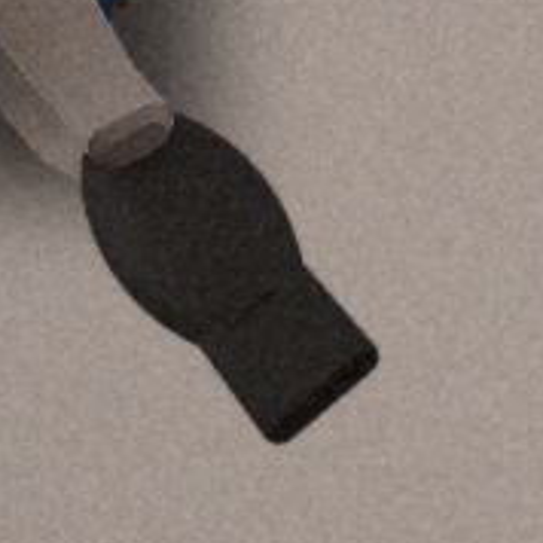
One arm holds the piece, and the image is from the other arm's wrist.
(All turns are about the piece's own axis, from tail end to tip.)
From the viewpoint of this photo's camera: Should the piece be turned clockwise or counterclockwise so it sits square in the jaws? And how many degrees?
Clockwise, 12.6 deg
